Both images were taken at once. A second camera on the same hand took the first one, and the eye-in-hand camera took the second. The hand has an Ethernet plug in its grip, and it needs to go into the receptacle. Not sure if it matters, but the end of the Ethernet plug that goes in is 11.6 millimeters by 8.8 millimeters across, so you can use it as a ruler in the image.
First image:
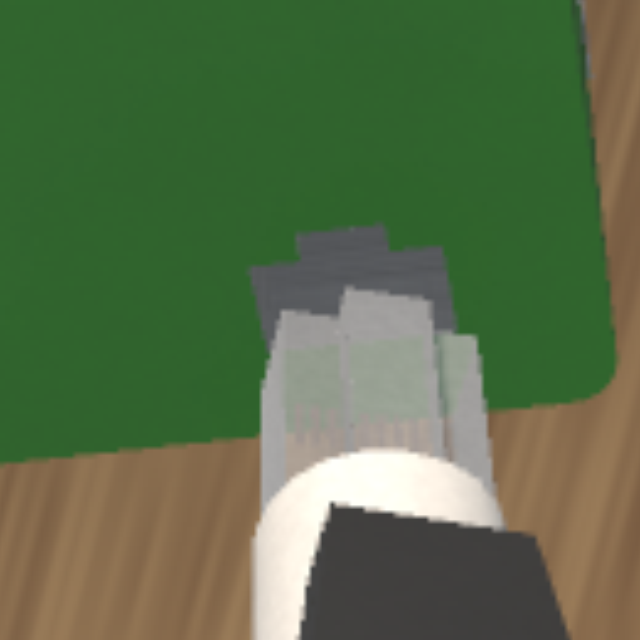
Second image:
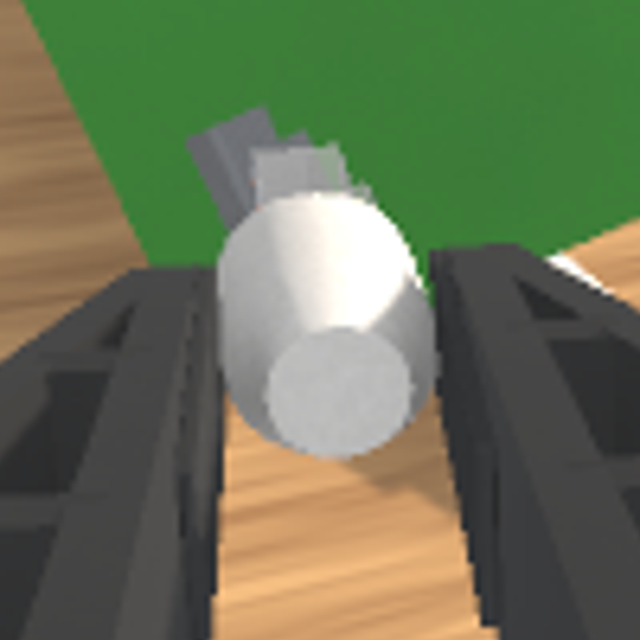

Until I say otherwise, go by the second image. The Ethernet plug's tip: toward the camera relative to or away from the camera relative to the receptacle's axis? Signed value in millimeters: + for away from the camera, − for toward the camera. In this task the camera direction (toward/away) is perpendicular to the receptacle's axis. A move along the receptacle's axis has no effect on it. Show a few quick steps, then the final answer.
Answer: The second image: tip at (299, 219), receptacle at (254, 187)
The first image: tip at (367, 364), receptacle at (353, 299)
Let g be the gap along the axis, d the offset away from the second image's camera, and s the offset to the right in the second image
s ≈ 3.6 mm
In the second image it looks 2.3 mm out along the axis: 0.26 g + 0.96 d - 0.04 s = 2.3
In the first image it looks 3.7 mm out along the axis: 0.66 g + 0.2 d - 0.72 s = 3.7
Solving: g = 9.5 mm, d = 0.0 mm
So: 0.0

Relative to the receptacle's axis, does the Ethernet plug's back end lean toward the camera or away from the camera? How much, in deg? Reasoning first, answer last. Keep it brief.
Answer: If it were straight, the Ethernet plug would be seen about 16° from end-on
It's seen about 18° from end-on
Its back end leans 18 - 16 = 2° away from the camera, so its tip points toward the camera
So: 2 deg away

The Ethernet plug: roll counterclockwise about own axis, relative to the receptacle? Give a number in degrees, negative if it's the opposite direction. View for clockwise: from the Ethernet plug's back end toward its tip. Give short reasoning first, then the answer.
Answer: Across its tip, its midline runs from (243, 223) to (356, 214)
Matched to the receptacle, that would run from (248, 242) to (351, 195)
So it's rolled about 21° clockwise
So: -21

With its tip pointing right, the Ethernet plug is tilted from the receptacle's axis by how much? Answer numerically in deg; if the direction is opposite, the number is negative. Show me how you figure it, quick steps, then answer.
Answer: Tip at (299, 219)
30 mm back along its center line: (331, 359)
If it were straight, that would be at (303, 347)
The difference has a component of 27.9 px right
At about 15.53 px/mm, that's 27.9 / 15.53 = 1.8 mm
Its back end leans asin(1.8 / 30) = 3° that way, so its tip points left
So: -3
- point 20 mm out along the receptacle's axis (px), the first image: (351, 534)
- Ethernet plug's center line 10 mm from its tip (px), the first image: (375, 479)
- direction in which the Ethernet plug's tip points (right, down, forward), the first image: [-0.04, -0.52, 0.85]
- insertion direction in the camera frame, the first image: [0.00, -0.56, 0.83]
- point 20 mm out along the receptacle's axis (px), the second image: (251, 259)
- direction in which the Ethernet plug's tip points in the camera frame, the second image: [-0.05, -0.23, 0.97]
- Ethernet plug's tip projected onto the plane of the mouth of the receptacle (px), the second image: (298, 186)
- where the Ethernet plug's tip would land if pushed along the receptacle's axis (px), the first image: (368, 256)

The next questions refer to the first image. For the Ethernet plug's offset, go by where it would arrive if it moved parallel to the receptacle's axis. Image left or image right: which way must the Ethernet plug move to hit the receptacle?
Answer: Image left

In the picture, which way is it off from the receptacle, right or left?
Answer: right
